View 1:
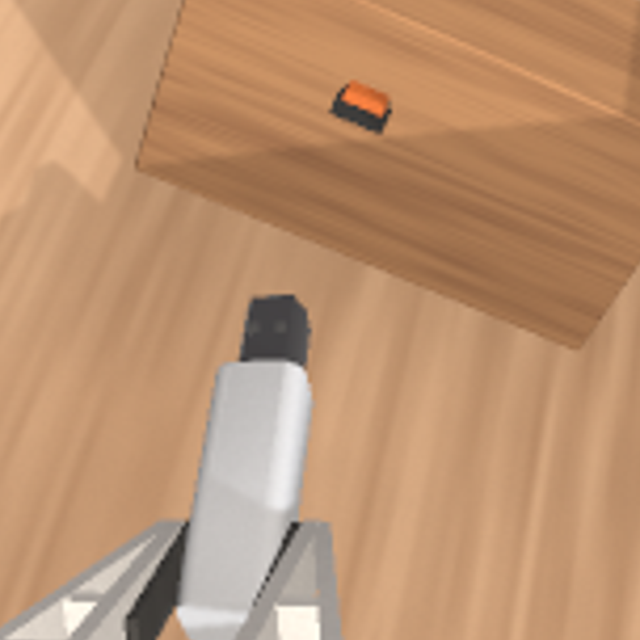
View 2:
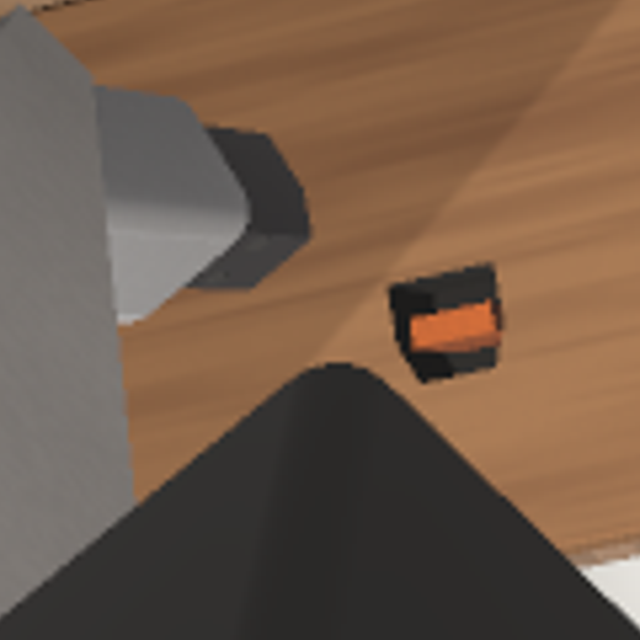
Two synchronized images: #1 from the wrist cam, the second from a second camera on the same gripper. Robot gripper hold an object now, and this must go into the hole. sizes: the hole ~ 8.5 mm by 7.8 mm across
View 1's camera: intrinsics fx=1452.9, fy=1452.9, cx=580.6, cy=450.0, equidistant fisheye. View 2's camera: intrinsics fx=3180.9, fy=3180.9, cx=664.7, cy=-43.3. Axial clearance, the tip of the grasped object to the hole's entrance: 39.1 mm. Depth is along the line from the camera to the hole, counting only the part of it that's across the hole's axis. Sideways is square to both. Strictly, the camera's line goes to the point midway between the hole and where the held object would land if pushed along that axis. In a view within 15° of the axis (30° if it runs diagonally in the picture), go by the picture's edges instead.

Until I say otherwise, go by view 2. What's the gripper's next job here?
Tilt the object's back end 2.9 deg up in the image and 9.0 deg toward the camera, pivoting on its tip. Turn it 24.0 deg clockwise, as seen from its back end. Move the object 0.0049 m down in the image and 0.0019 m toward the camera. Then guide it straight in.
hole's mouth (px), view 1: (362, 106)
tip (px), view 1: (277, 312)
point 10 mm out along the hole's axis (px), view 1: (345, 148)
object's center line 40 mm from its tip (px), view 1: (236, 575)
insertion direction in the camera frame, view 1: [0.14, -0.76, 0.63]
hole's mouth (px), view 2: (448, 324)
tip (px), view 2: (253, 218)
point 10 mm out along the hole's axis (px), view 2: (408, 319)
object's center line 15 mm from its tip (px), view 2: (126, 206)
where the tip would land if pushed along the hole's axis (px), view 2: (436, 256)
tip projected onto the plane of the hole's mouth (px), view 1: (352, 130)
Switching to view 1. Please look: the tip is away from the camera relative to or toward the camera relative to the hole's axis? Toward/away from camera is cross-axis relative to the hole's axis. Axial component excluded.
away
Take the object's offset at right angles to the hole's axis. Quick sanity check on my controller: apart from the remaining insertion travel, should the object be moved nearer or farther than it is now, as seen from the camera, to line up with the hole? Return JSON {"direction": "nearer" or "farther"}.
{"direction": "nearer"}
